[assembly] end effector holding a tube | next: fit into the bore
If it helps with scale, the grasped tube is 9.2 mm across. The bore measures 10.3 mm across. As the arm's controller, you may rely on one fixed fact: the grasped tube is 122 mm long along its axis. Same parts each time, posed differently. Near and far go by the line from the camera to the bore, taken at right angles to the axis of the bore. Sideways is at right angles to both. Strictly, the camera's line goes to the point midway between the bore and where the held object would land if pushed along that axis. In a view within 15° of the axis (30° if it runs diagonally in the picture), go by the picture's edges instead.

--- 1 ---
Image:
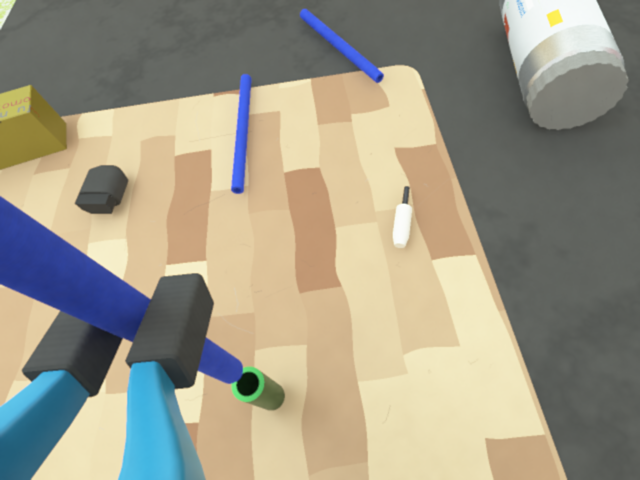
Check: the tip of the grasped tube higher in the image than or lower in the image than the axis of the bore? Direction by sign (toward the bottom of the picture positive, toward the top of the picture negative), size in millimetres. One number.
-1.3
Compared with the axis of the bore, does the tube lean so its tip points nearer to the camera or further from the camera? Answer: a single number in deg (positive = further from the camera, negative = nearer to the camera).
0
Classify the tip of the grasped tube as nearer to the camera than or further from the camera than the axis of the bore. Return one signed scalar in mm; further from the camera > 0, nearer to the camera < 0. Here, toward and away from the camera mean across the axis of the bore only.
-1.0
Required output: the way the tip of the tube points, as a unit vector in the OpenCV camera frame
[0.09, 0.47, 0.88]

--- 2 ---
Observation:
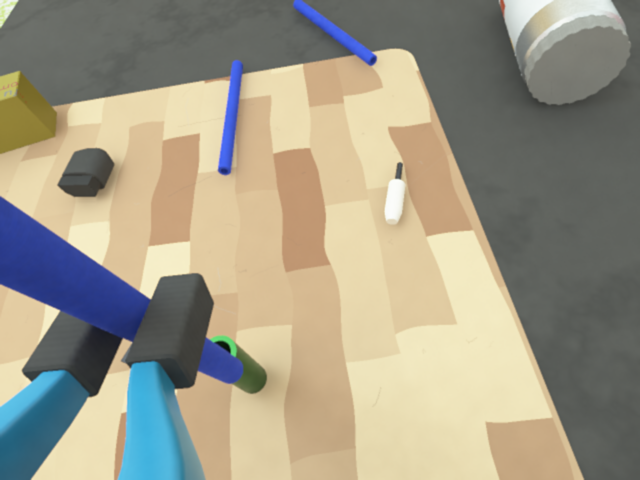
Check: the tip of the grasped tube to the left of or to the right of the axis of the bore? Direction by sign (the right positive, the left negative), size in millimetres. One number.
8.6
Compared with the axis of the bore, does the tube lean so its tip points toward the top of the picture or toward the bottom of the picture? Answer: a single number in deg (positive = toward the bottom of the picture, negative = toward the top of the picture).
-3
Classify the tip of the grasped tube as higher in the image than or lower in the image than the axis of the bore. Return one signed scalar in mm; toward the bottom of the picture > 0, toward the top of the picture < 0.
8.3
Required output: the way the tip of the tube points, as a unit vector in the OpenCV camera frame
[0.09, 0.47, 0.88]

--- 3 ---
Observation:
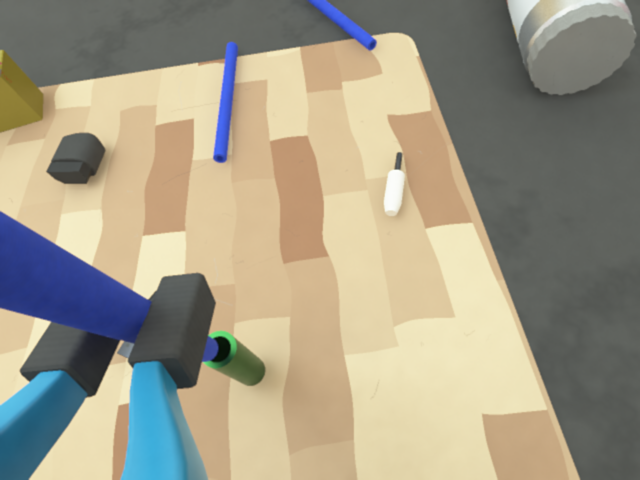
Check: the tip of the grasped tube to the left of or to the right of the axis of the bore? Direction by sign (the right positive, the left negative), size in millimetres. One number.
-2.6
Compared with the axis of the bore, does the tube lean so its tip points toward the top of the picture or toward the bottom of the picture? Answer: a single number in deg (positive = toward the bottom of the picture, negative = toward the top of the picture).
-7
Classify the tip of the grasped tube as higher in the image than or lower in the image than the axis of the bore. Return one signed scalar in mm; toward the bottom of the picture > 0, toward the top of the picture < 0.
1.3
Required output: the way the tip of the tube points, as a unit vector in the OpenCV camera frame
[-0.07, 0.36, 0.93]

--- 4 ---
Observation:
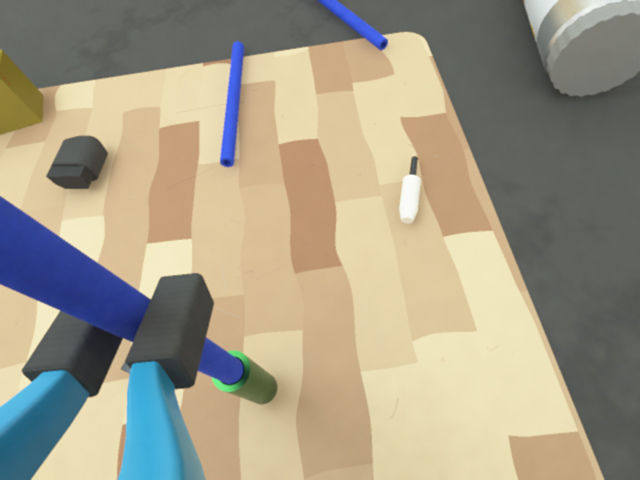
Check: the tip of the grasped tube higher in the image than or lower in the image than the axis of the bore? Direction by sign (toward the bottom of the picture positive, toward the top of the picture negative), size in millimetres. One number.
0.0
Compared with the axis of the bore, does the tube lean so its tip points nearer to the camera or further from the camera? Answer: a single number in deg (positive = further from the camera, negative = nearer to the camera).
0
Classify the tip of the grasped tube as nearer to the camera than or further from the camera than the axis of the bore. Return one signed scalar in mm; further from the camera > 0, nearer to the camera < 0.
0.0
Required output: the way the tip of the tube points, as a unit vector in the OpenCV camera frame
[0.09, 0.47, 0.88]

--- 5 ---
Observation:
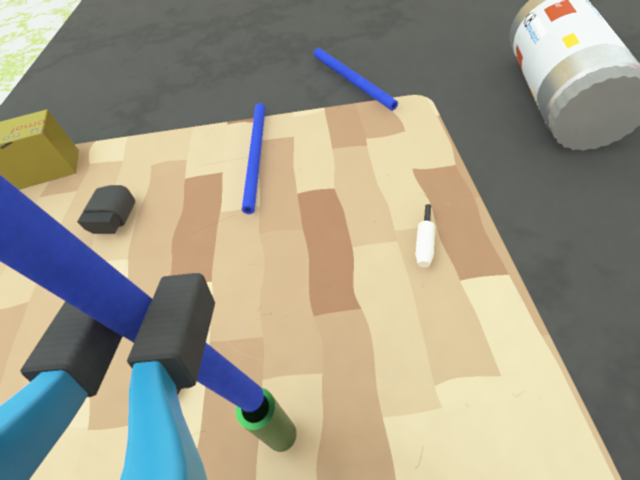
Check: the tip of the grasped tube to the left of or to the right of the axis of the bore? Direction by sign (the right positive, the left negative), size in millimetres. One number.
0.3
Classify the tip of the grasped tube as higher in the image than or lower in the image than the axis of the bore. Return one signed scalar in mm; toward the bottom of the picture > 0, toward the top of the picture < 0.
-1.5
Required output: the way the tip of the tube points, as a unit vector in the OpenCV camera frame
[0.23, 0.59, 0.78]

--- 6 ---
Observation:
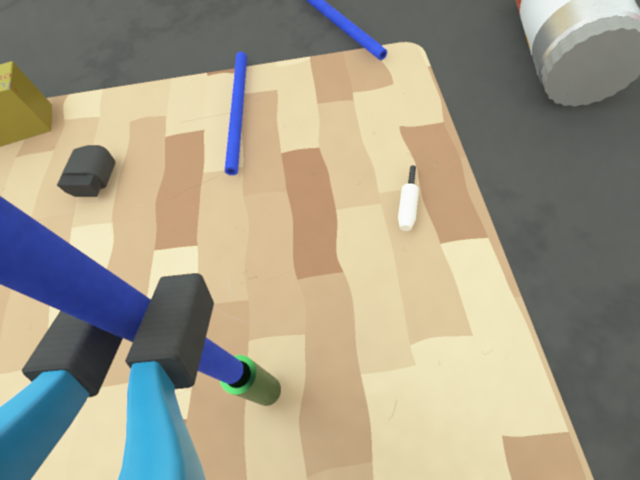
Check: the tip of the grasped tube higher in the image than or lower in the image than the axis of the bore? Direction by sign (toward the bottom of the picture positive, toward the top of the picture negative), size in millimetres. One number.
0.0
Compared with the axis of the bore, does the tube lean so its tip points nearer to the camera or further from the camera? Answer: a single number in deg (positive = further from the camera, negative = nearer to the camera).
0
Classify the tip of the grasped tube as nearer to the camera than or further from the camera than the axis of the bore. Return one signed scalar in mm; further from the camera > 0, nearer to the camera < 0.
0.0
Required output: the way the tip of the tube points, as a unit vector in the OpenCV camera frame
[0.09, 0.47, 0.88]

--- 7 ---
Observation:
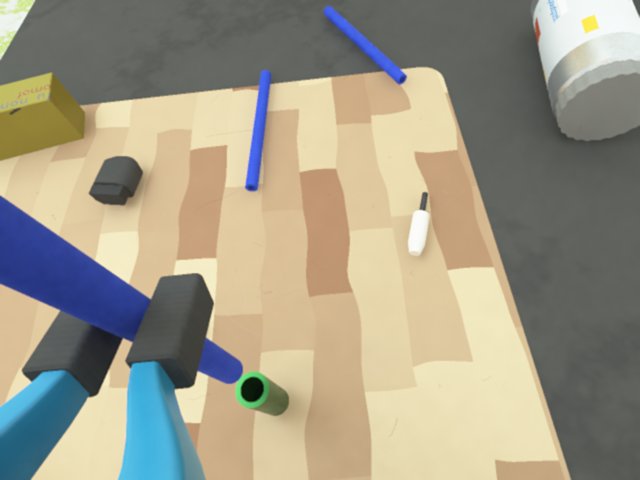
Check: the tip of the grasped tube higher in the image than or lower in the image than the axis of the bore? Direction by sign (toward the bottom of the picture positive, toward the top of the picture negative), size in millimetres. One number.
-2.3
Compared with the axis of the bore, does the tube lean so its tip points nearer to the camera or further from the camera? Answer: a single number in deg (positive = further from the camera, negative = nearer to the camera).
0
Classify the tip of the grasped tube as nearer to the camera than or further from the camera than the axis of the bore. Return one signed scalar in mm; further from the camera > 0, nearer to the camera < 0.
2.9
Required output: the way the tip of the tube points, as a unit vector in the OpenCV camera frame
[0.09, 0.47, 0.88]

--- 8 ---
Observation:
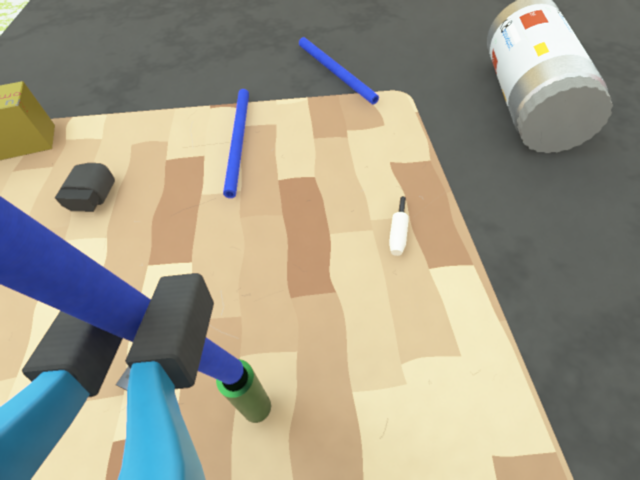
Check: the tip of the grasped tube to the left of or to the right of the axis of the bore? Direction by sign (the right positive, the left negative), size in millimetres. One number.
0.4
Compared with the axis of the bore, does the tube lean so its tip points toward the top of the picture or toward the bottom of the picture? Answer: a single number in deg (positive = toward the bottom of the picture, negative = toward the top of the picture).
-7
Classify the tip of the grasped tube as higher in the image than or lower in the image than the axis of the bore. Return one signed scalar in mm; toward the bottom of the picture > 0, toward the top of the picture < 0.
0.0
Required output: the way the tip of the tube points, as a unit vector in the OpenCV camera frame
[0.09, 0.47, 0.88]
